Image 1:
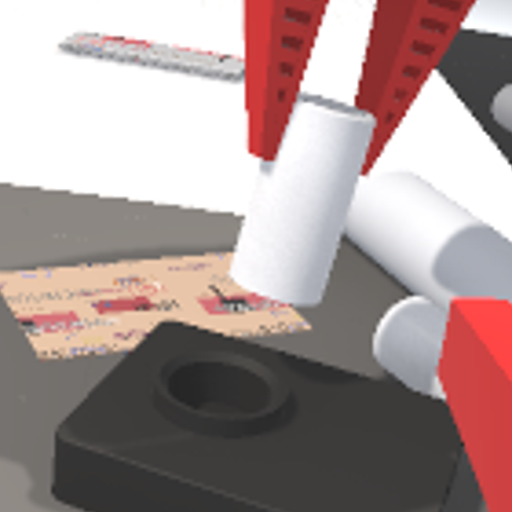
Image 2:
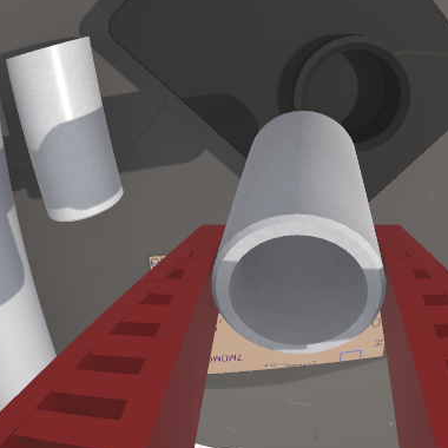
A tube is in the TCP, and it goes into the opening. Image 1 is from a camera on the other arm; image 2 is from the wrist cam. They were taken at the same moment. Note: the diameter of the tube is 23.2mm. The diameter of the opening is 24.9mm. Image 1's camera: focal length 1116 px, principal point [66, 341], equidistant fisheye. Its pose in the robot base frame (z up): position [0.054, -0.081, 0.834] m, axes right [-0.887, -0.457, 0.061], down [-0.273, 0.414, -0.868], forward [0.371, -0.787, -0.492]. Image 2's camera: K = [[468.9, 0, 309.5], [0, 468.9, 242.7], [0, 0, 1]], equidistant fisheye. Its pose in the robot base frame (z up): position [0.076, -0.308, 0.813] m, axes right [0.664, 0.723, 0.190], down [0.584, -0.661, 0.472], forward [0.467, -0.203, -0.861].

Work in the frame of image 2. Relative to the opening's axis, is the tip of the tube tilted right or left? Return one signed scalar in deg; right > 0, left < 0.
11

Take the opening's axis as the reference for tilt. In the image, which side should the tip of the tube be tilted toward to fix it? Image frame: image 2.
Left

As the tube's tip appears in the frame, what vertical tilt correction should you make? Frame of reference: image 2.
Tip tilted down

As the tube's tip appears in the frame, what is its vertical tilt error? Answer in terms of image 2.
Tip tilted up

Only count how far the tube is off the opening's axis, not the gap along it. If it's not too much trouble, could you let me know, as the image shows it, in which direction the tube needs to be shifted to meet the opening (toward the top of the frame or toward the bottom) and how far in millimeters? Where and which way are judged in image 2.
Toward the top of the frame, 10 mm

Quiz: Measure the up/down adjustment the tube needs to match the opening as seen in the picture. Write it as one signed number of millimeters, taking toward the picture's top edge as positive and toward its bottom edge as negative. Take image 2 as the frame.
+10 mm
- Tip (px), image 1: [275, 285]
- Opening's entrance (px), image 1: [220, 381]
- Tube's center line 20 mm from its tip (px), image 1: [298, 207]
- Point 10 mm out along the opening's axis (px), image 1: [226, 344]
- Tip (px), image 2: [302, 162]
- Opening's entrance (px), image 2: [357, 98]
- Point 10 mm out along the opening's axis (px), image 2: [369, 107]
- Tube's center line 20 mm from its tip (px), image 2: [301, 204]
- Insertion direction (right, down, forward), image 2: [-0.19, -0.47, 0.86]
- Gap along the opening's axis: 18 mm
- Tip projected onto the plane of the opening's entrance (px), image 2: [289, 139]
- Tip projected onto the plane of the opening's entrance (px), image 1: [264, 351]
